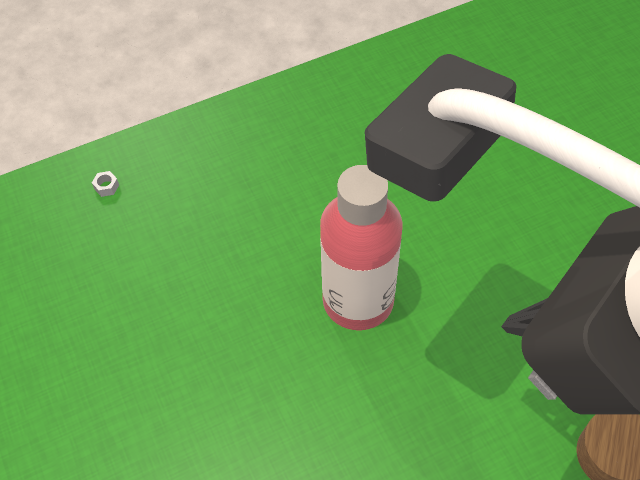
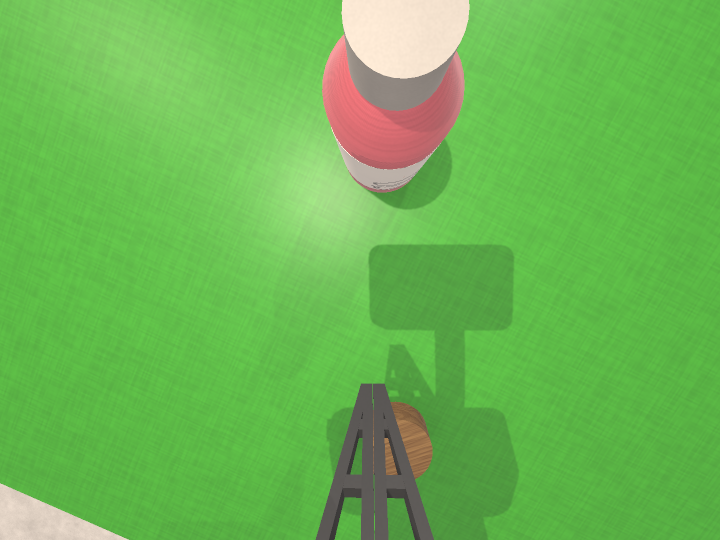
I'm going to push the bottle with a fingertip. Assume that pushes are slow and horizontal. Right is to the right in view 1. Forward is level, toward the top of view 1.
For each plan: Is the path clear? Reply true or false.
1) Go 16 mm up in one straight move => true
